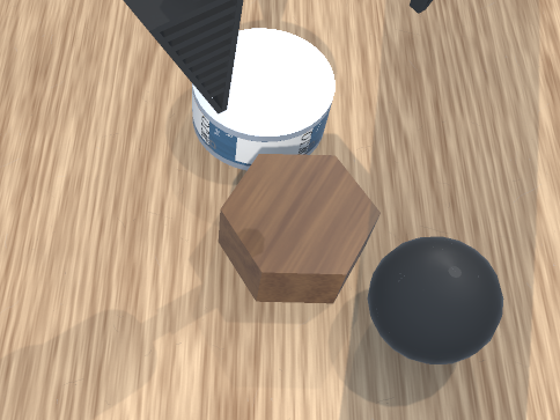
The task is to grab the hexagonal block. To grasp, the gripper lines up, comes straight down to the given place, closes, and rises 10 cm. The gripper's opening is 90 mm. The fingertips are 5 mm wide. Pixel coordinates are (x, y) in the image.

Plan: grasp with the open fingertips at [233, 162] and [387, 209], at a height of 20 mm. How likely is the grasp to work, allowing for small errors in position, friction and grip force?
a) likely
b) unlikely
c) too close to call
c
